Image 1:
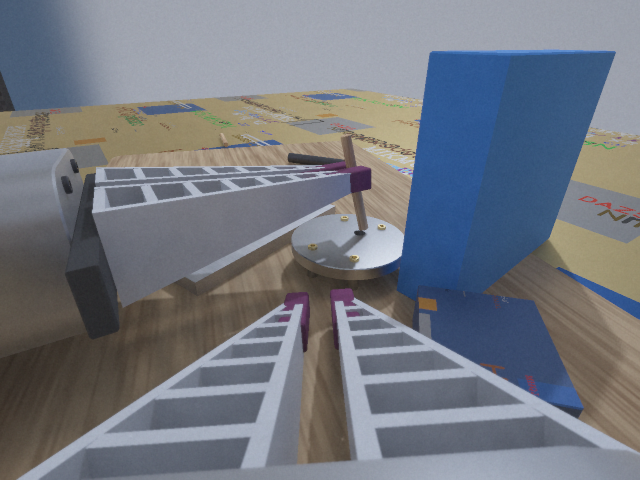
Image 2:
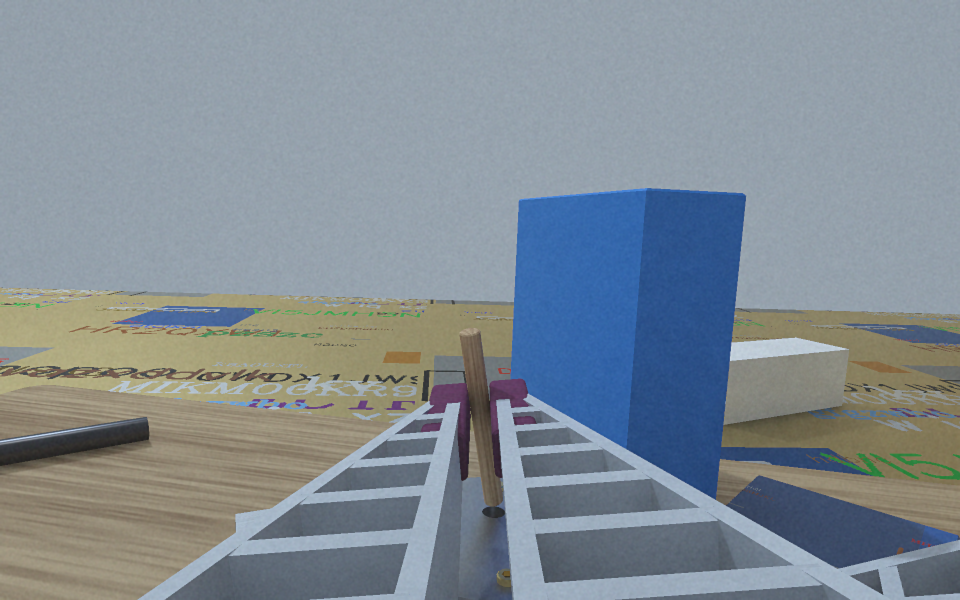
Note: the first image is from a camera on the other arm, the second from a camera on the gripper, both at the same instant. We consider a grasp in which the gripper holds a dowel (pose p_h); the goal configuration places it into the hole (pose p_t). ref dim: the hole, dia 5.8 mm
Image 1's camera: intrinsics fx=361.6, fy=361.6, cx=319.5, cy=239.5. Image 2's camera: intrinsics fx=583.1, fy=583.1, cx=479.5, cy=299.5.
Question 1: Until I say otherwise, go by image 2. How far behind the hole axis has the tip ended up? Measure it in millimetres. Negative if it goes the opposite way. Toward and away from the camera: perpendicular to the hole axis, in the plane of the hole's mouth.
+2.3
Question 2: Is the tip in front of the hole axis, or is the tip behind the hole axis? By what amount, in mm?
behind, 2.3 mm
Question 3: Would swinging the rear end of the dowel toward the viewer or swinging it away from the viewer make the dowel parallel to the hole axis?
away
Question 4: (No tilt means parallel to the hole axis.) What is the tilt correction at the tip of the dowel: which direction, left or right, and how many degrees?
Left, 9°
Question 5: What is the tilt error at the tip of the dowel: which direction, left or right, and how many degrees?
Right, 9°
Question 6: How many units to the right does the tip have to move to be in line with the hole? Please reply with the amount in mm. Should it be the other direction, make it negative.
+0.1
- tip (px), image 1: (363, 228)
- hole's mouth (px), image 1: (359, 232)
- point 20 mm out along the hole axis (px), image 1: (362, 194)
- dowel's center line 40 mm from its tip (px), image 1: (348, 149)
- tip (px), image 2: (493, 501)
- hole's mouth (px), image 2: (493, 512)
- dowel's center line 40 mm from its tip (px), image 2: (473, 356)
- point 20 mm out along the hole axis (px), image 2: (497, 434)
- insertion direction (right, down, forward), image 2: [-0.04, 0.99, 0.14]
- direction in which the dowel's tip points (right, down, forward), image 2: [0.13, 0.94, 0.31]
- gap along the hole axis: 1.7 mm
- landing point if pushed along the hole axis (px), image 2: (493, 507)
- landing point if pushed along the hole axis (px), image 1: (363, 231)
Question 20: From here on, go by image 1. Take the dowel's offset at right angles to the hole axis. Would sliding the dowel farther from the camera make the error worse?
Yes
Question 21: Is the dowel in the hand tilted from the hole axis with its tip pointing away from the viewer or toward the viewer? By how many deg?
toward, 1 deg
